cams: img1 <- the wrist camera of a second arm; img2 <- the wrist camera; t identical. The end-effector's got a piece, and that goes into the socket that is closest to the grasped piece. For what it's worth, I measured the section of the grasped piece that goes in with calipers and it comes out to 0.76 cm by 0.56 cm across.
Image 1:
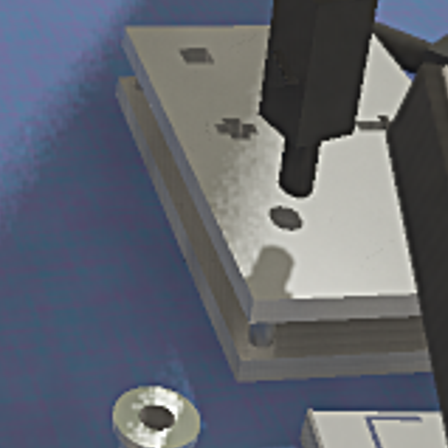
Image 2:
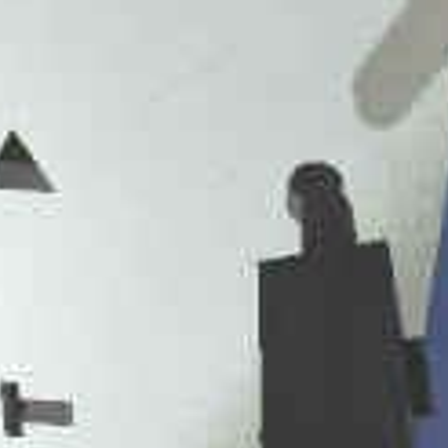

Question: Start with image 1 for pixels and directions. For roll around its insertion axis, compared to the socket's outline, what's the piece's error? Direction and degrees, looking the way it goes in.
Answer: Counterclockwise 15°

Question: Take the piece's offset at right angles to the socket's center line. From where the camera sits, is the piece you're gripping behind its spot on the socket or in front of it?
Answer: In front

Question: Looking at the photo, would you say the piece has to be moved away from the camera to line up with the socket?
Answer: Yes

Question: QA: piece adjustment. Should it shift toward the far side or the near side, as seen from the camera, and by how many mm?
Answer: Far side, 3.8 mm

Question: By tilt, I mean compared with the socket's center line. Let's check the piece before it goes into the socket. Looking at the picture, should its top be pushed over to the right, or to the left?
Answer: Right

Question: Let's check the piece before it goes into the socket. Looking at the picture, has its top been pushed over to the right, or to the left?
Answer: Left

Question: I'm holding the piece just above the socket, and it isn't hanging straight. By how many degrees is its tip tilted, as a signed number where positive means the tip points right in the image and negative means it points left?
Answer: 3°
